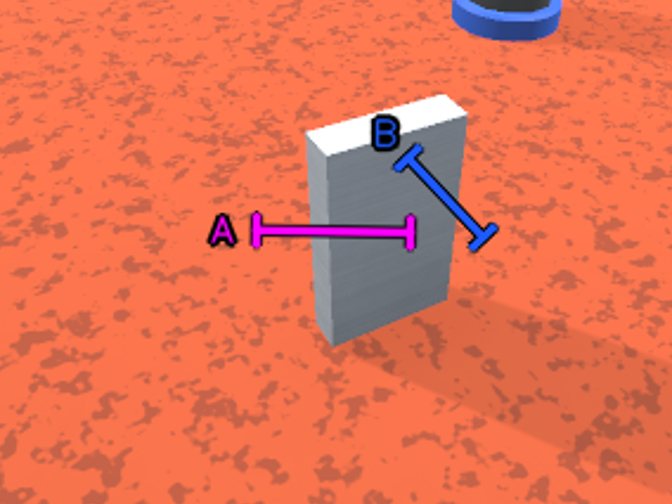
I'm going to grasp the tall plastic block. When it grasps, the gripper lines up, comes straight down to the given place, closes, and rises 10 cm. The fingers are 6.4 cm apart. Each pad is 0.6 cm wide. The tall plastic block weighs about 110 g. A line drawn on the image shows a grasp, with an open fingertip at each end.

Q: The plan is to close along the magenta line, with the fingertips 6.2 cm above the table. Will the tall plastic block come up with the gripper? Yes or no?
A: No
